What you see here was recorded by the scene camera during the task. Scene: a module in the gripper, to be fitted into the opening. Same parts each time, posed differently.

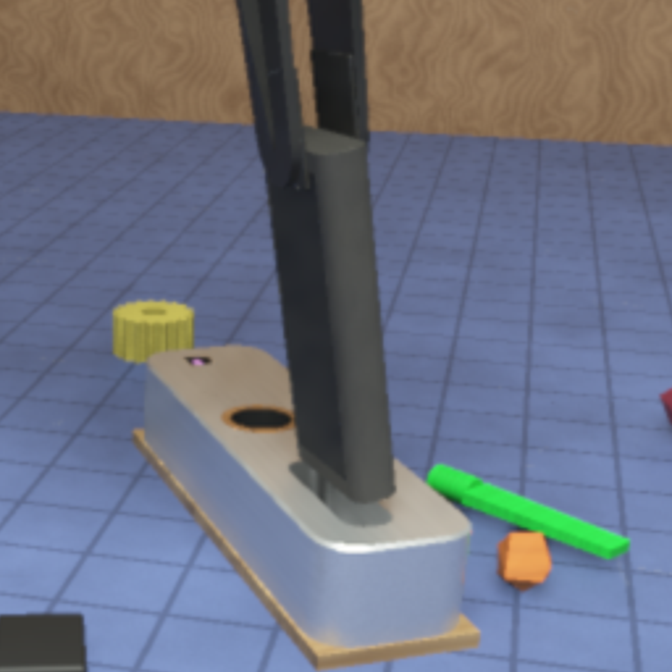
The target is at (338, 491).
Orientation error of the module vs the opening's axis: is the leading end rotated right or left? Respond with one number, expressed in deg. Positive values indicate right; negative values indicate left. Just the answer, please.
10
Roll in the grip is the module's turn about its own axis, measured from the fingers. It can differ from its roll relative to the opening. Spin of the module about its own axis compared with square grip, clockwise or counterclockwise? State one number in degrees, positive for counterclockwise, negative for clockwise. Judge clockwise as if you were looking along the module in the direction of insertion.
0
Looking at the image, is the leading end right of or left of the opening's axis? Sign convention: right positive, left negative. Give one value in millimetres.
1.4
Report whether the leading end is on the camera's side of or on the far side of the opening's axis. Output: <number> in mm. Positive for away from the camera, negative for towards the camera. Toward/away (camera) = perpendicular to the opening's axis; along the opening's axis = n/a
3.2
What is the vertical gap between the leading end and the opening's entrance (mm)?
4.0 mm

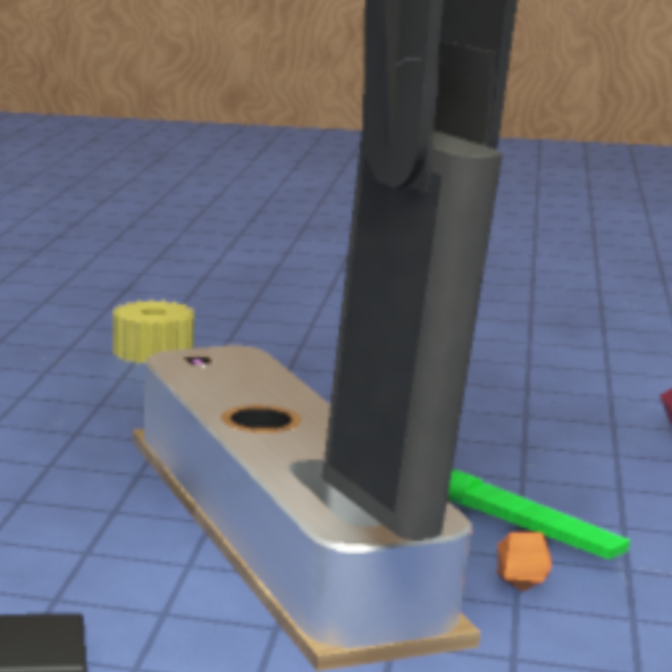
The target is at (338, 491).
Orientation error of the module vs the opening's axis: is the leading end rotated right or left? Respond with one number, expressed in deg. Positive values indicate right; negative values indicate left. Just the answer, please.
-2
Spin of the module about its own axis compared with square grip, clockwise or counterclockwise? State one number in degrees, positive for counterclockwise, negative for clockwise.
0
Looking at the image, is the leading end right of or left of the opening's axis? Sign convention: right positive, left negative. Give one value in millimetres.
10.7
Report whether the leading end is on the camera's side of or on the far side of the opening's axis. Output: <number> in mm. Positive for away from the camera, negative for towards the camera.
-25.3
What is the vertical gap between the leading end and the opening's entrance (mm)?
8.1 mm

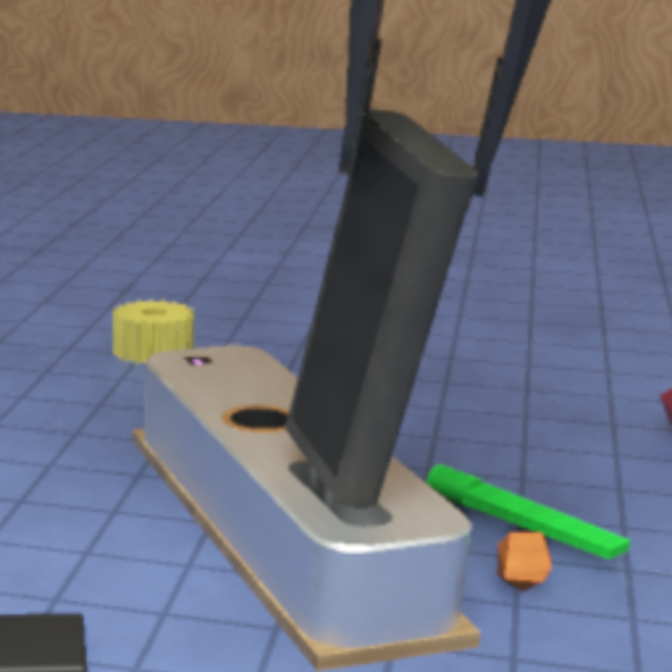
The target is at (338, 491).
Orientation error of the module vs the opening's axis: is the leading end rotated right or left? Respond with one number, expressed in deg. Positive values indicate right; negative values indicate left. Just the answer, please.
-10
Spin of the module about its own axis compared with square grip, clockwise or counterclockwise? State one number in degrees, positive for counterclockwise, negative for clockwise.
31
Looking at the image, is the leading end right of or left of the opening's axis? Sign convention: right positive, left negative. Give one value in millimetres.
-2.8
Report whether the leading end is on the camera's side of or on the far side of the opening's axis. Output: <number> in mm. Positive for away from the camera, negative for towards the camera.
5.3
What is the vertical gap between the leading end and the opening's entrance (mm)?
5.6 mm

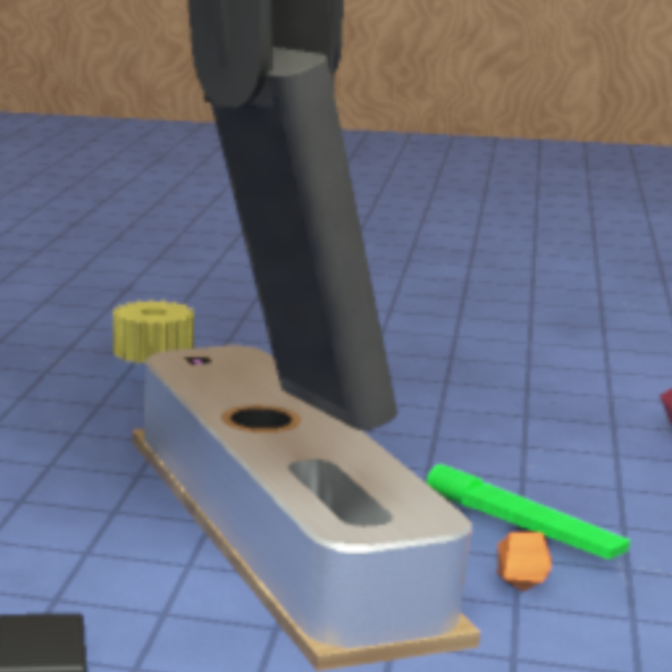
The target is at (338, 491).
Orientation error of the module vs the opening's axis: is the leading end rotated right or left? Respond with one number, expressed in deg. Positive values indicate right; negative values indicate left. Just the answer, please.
15
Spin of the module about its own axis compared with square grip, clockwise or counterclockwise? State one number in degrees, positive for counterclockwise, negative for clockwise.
-13
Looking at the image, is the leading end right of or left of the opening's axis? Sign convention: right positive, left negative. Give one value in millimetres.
-2.2
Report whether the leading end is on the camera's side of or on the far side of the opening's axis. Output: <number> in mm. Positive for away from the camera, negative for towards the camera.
-1.3
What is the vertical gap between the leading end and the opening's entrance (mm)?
25.7 mm

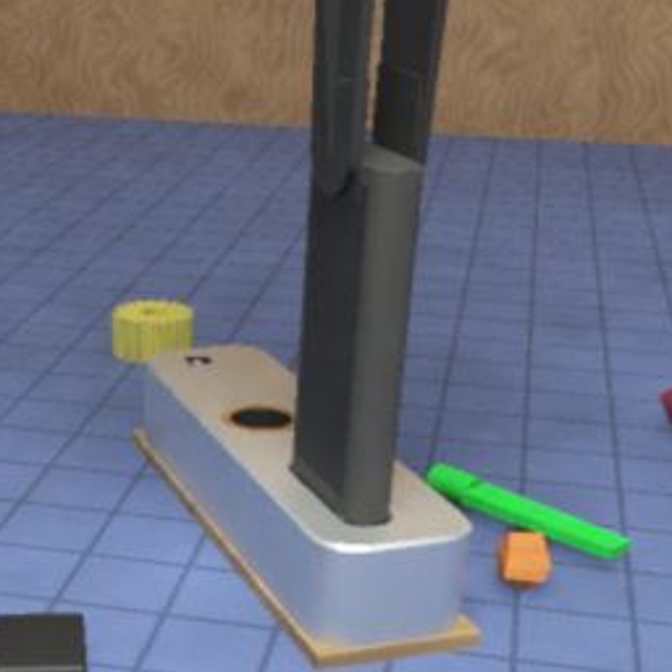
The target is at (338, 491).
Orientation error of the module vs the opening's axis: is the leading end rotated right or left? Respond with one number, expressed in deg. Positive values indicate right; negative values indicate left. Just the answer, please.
0
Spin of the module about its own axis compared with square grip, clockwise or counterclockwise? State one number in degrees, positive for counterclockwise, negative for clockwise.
0
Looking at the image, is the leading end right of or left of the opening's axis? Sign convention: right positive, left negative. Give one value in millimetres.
0.0
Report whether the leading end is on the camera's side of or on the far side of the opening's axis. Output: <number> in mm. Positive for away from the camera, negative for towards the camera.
0.0
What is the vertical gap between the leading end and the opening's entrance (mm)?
0.1 mm

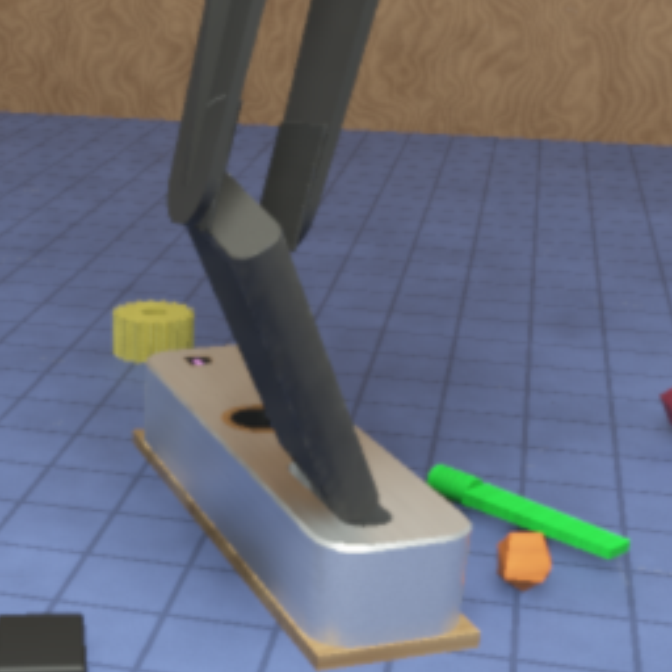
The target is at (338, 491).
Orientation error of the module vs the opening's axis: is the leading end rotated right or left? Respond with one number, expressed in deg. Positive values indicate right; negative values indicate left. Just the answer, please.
18
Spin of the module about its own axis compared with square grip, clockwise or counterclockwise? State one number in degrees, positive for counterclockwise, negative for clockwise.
11
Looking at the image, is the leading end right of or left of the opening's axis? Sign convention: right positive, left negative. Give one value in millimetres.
-3.4
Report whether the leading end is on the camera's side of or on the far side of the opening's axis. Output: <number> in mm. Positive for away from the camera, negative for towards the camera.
-0.7
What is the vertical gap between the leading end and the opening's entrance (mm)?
6.8 mm

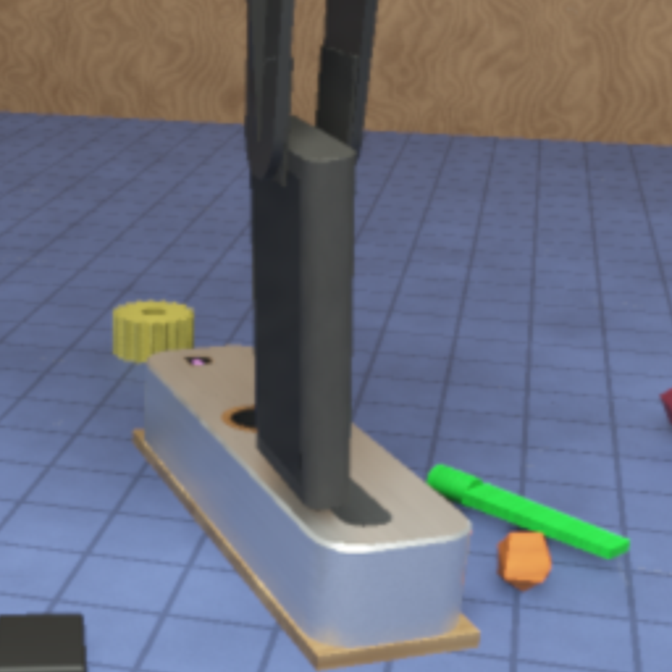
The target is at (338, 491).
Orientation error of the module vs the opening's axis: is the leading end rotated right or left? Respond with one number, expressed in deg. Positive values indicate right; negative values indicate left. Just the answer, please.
4
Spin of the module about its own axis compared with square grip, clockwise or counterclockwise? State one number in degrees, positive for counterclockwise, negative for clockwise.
4
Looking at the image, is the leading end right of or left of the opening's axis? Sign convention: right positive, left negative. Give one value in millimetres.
-10.0
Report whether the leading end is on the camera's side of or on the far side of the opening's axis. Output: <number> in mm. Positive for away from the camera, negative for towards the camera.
-2.0
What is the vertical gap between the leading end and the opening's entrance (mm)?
5.5 mm

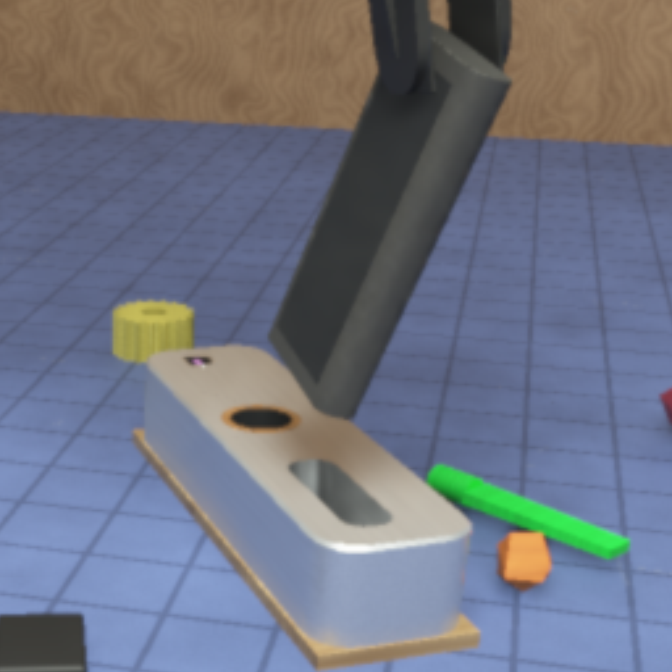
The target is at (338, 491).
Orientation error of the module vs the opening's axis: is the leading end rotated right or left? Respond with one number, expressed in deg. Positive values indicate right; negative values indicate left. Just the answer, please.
-19
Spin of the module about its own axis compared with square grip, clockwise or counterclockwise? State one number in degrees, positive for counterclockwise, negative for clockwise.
-4
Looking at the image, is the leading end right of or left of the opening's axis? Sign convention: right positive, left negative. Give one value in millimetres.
-9.8
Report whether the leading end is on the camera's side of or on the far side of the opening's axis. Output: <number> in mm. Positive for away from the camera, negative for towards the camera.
8.4
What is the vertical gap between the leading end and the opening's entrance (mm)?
28.6 mm
